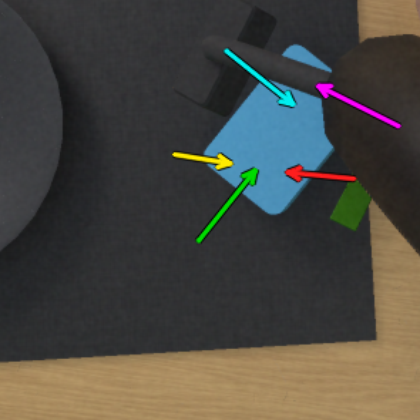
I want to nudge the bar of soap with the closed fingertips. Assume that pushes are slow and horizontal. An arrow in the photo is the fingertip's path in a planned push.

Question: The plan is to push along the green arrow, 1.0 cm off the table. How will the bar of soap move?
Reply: It slides along with almost no turn.
